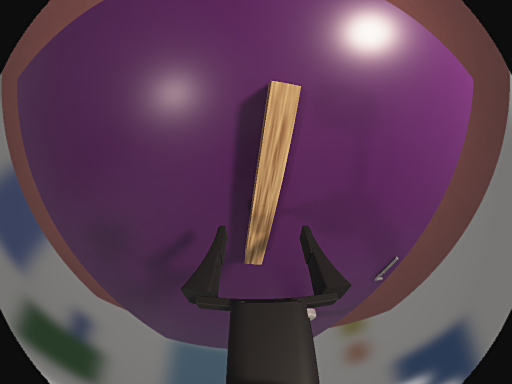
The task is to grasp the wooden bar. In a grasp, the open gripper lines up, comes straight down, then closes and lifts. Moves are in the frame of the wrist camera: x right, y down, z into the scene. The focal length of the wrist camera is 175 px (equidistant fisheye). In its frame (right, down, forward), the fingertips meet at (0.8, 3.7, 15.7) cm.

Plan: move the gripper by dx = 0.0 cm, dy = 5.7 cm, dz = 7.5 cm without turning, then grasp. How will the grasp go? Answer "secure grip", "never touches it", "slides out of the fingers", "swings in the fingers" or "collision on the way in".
secure grip

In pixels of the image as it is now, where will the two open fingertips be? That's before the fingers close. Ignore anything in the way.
(236, 259) and (285, 258)

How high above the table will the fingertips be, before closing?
1.5 cm

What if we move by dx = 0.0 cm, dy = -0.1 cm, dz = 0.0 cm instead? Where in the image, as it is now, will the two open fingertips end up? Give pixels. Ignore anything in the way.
(226, 231) and (300, 231)

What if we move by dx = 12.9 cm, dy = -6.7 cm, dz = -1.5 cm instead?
(364, 160) and (408, 166)
